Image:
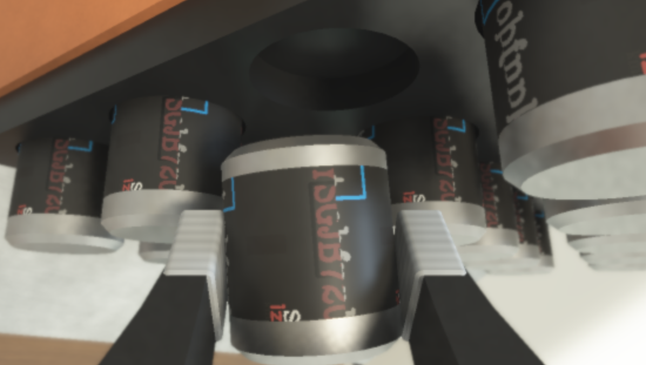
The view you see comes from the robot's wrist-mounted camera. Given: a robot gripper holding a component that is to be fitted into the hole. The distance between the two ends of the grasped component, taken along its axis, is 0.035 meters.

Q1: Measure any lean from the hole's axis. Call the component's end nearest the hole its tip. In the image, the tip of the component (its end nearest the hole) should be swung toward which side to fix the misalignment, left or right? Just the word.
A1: right
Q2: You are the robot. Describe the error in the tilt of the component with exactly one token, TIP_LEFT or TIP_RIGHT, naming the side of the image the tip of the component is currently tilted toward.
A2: TIP_LEFT
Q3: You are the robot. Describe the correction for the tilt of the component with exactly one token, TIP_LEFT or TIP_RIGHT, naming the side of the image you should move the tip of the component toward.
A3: TIP_RIGHT
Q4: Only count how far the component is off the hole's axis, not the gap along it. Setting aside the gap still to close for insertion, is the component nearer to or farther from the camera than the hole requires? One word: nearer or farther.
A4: farther
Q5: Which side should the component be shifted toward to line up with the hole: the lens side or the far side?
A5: the lens side
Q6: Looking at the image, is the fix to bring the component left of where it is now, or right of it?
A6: The fix is to bring it right.
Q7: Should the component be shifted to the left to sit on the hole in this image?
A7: No
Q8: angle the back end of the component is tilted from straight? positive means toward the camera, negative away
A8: -9°
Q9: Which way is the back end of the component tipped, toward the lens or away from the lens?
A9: Away from the lens
